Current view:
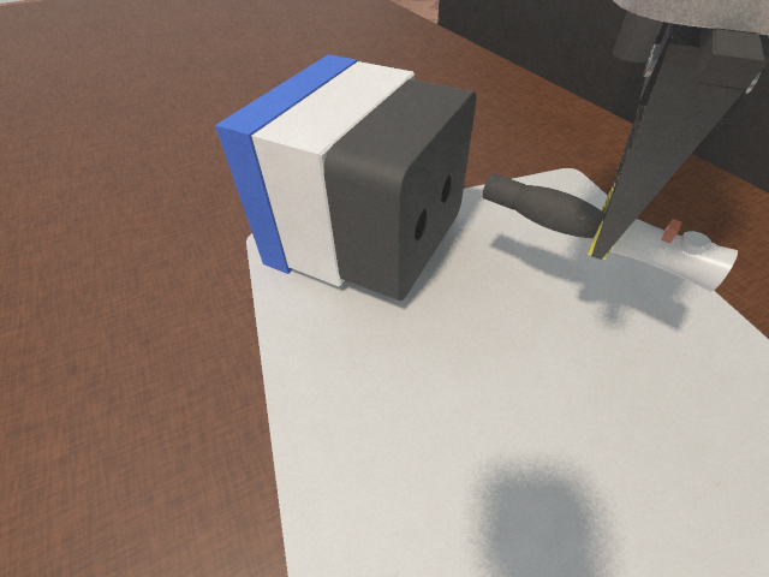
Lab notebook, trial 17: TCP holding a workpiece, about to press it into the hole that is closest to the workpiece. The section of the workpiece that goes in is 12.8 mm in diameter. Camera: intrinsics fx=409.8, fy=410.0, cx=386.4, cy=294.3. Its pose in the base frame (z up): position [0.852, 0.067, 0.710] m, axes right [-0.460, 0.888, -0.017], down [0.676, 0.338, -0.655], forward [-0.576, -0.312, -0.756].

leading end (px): (488, 185)
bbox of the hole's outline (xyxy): [441, 175, 452, 202]
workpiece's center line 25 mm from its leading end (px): (537, 203)
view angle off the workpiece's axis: 73 degrees
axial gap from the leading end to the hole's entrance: 21.0 mm
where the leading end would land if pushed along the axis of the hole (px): (448, 175)
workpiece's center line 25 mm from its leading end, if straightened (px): (539, 199)

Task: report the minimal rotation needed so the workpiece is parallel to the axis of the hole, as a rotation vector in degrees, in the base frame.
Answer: [0, 0, 9]

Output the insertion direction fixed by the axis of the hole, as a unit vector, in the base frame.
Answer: [0.00, -1.00, 0.00]

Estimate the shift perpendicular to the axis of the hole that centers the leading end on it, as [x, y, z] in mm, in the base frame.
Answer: [-0.9, 0.0, -8.6]

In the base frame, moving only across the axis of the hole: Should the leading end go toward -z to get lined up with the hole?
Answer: yes

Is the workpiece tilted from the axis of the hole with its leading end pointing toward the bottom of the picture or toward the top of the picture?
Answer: up

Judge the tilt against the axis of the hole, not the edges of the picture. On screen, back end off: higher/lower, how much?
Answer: Lower, 5°

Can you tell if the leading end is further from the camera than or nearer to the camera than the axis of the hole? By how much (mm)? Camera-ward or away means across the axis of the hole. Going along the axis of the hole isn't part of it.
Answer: Can't tell exactly from this view: probably between 9.0 mm nearer and 2.0 mm further. I'd look again from closer, or from another side.

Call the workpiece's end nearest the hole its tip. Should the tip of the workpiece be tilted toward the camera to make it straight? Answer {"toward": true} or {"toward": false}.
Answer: {"toward": true}
